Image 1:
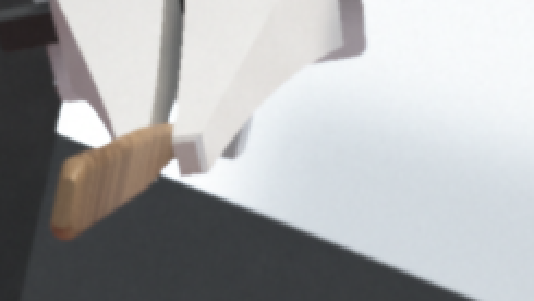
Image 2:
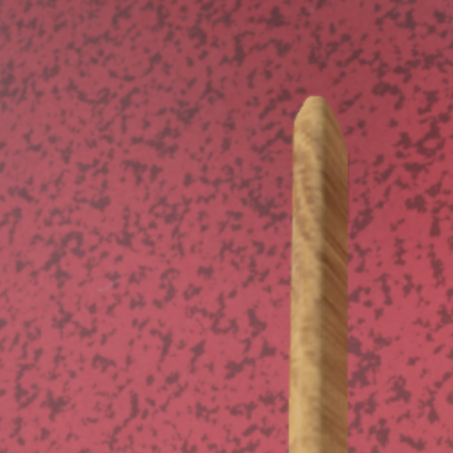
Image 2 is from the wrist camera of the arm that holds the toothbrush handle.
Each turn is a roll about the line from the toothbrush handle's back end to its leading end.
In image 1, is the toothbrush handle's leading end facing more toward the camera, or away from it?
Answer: Toward
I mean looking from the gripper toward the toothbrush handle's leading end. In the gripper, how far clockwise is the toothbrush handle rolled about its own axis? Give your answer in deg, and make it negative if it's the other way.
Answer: -20
